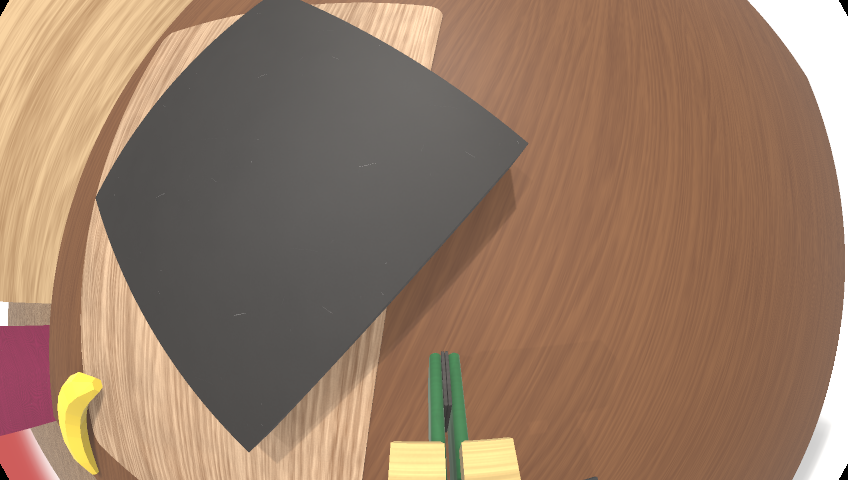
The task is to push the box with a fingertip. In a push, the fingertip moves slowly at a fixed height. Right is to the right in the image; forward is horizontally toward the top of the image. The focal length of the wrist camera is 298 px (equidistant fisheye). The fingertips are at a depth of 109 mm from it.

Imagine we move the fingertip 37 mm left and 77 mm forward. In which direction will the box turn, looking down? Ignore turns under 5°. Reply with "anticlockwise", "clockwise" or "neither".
anticlockwise

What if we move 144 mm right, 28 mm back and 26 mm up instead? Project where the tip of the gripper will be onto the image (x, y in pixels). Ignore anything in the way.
[724, 387]
